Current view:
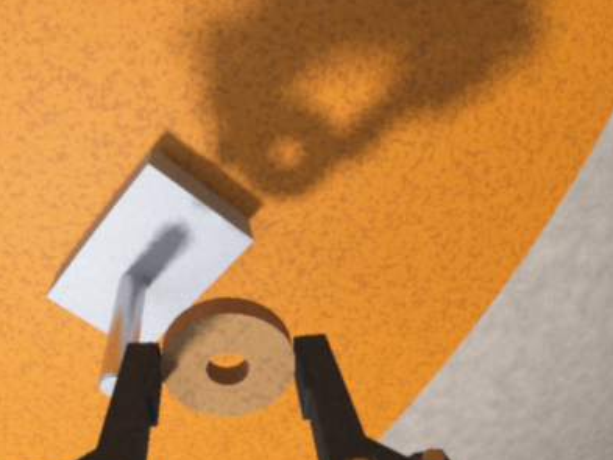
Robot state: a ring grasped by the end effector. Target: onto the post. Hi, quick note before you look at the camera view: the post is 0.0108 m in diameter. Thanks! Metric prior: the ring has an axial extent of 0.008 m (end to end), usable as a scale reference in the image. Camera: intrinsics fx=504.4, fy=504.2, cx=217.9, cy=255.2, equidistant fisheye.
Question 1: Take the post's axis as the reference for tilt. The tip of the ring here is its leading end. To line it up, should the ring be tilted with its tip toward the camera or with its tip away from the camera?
Tilt it 3° with its tip toward the camera.
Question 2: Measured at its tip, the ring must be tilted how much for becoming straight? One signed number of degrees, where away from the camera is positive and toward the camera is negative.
-3°
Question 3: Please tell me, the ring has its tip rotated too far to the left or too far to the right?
Too far to the right.
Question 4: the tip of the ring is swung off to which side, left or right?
right
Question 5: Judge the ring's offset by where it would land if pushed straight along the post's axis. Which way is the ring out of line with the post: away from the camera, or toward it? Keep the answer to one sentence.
It is out of line toward the camera.
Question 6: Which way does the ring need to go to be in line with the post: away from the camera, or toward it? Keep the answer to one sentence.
It needs to go away from the camera.
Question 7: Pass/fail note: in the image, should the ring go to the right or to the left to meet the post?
To the left
